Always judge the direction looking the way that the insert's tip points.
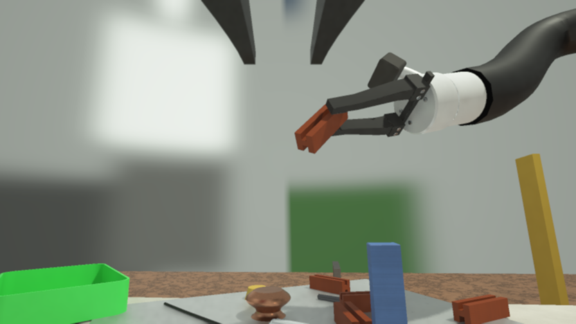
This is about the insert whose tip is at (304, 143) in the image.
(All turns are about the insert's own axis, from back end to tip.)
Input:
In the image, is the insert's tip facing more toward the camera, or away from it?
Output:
toward
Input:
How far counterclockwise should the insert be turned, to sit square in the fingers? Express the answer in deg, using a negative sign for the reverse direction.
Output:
24
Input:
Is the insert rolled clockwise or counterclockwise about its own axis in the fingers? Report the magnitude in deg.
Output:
clockwise, 24 deg
